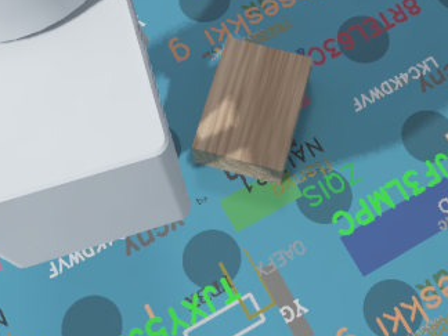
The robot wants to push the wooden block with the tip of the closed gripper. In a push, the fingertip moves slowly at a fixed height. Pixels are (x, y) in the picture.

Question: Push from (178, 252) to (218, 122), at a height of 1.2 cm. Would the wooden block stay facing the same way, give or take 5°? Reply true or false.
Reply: false

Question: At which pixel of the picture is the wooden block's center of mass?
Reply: (253, 110)

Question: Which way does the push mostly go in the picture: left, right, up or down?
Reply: up
